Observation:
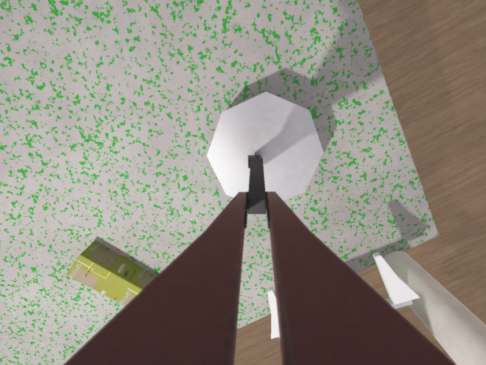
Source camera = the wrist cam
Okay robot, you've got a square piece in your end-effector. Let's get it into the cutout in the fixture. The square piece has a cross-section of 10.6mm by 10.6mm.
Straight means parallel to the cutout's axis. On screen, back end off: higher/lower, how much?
Lower, 5°
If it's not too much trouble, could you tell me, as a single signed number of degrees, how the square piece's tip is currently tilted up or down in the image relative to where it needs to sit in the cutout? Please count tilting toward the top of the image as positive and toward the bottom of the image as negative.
+5°
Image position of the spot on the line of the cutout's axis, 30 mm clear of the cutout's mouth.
(256, 170)
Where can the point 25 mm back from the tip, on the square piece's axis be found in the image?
(256, 173)
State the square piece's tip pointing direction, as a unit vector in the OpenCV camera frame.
[0.03, -0.40, 0.92]
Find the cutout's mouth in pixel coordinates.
(254, 161)
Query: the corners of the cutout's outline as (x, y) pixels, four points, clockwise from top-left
(248, 155), (261, 154), (261, 167), (248, 168)
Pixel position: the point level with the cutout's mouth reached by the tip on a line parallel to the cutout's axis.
(256, 161)
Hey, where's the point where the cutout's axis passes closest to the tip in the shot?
(255, 163)
